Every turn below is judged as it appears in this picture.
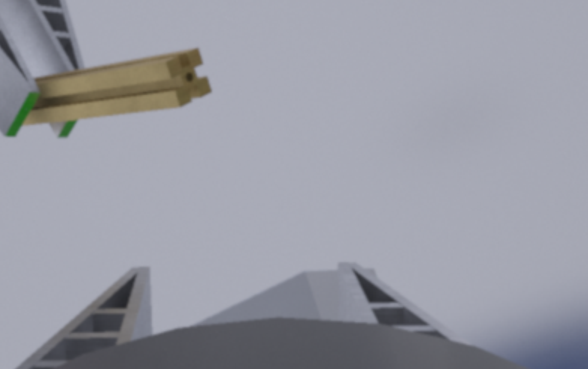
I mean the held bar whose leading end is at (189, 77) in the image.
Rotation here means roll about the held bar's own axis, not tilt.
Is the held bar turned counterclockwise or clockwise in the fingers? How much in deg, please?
22° counterclockwise

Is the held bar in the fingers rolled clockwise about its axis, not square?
No
